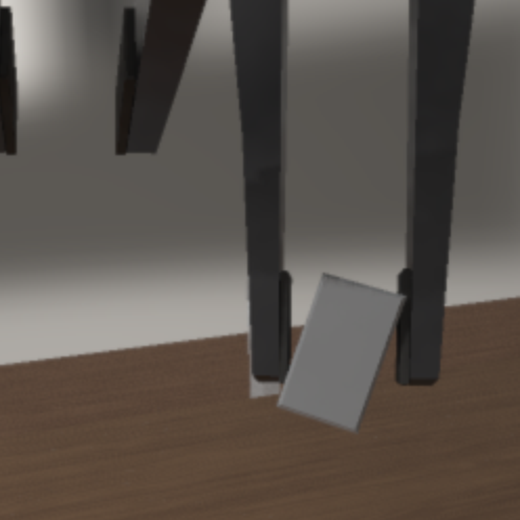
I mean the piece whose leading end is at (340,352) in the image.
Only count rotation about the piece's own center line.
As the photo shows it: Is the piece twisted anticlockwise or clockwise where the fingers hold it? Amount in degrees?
Clockwise, 18 deg
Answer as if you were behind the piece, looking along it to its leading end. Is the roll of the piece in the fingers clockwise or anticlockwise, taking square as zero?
Anticlockwise
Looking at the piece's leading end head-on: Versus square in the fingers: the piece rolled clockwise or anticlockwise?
Clockwise
